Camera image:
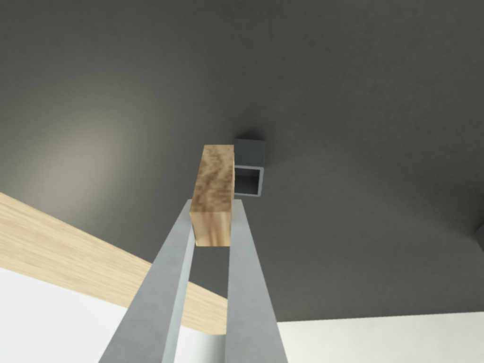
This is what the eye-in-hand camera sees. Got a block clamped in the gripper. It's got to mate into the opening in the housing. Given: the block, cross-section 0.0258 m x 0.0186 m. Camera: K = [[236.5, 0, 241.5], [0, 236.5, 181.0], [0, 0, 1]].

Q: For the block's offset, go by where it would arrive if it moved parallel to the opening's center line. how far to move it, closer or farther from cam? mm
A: farther, 26.4 mm
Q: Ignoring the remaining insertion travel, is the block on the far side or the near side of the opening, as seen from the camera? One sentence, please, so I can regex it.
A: It is on the near side.
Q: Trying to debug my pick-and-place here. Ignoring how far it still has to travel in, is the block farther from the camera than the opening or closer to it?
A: Closer
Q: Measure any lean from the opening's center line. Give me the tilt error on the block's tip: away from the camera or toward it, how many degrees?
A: Away from the camera, 9°
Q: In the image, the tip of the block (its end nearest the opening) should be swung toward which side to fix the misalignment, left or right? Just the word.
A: right
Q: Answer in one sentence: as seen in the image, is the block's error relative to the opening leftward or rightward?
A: Its error is leftward.
